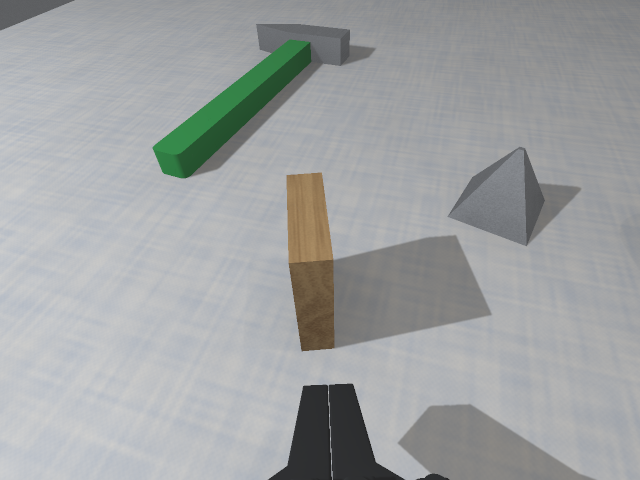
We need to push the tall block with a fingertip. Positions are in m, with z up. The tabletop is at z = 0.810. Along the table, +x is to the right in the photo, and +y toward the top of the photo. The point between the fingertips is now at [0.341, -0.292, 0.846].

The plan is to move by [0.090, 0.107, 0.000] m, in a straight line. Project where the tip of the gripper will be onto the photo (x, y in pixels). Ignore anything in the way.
[503, 189]

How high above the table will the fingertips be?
0.036 m

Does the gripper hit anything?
No

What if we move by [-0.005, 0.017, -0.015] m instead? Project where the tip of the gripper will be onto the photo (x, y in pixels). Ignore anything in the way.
[314, 376]

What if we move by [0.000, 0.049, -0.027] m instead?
[328, 319]

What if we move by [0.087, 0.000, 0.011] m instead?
[625, 393]

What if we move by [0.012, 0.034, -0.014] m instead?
[358, 335]

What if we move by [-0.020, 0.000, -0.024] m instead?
[274, 433]

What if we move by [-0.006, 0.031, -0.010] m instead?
[313, 337]
